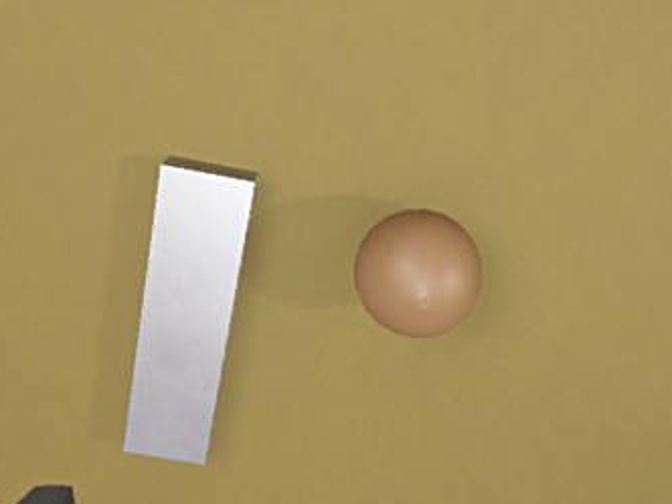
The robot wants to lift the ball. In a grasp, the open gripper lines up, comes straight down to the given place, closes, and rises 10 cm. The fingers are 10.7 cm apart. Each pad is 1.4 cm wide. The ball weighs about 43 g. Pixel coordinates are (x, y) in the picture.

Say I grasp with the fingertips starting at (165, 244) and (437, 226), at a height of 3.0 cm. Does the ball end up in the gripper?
No
